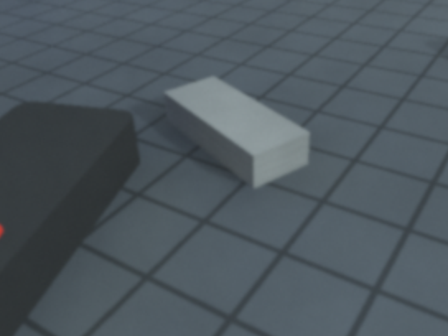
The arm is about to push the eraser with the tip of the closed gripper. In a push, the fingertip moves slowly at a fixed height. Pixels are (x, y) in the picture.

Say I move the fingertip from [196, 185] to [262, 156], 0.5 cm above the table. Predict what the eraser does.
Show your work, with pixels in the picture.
In the picture, it goes mostly right.
The center of mass is at [231, 125].
The push's line passes below the center of mass.
Pushing right, below the center of mass, turns it counterclockwise.
Answer: It slides, and turns counterclockwise by about 25° (seen from above).
